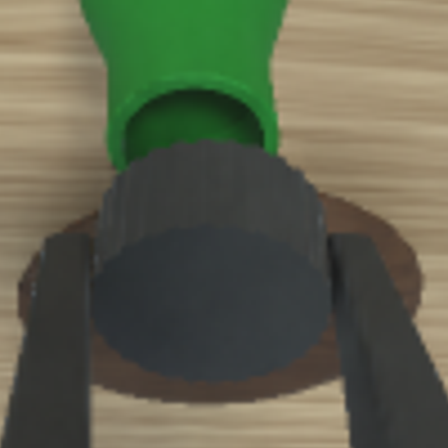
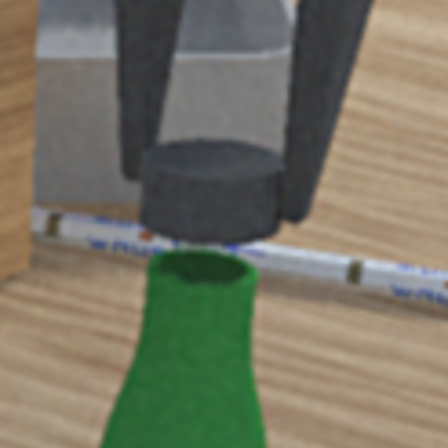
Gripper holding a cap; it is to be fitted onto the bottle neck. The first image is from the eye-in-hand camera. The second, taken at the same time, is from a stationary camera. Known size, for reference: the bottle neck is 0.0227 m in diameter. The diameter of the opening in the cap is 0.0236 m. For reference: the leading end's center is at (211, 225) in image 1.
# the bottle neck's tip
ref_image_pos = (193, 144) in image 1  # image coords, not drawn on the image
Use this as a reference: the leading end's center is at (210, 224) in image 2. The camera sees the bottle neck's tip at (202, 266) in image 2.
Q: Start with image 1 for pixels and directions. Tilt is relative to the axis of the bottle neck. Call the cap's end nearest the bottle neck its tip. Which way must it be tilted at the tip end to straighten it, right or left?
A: left
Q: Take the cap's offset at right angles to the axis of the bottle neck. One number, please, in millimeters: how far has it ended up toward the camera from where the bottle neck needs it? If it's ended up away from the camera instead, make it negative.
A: -4.3 mm
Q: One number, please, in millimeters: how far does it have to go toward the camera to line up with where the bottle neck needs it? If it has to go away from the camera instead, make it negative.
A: +4.3 mm
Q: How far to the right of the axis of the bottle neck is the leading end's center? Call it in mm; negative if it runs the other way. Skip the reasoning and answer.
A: 1.8
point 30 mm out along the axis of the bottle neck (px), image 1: (201, 324)
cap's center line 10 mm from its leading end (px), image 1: (210, 285)
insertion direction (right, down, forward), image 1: [0.04, -0.74, 0.67]
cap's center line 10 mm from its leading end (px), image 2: (212, 177)
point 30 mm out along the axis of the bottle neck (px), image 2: (216, 126)
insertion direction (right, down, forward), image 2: [-0.08, 0.97, 0.25]
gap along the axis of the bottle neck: 10.7 mm
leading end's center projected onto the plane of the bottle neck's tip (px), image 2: (205, 274)
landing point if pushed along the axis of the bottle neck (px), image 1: (208, 168)
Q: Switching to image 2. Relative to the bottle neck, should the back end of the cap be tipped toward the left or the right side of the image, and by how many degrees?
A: Toward the right side, 3 degrees
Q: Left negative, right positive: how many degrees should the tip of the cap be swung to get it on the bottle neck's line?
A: -3°
